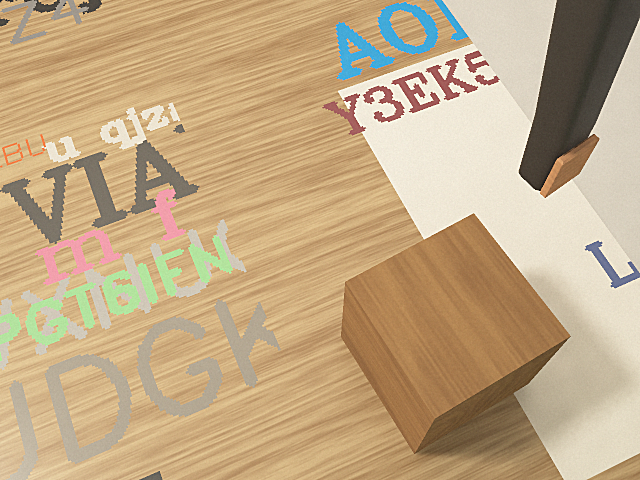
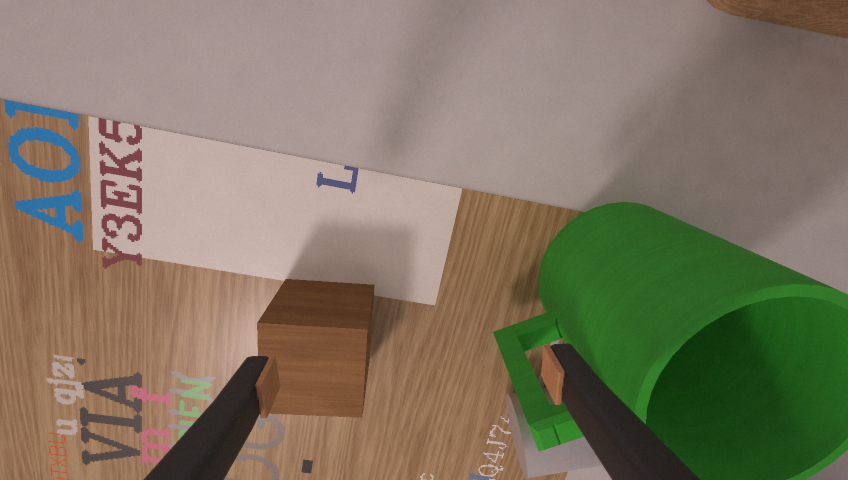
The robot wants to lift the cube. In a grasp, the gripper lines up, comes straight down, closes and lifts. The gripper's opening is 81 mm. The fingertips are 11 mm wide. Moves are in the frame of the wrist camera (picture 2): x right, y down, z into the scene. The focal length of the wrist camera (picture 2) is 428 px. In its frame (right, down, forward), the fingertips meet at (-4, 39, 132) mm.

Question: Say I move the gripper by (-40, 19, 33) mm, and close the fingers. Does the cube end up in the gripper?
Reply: No
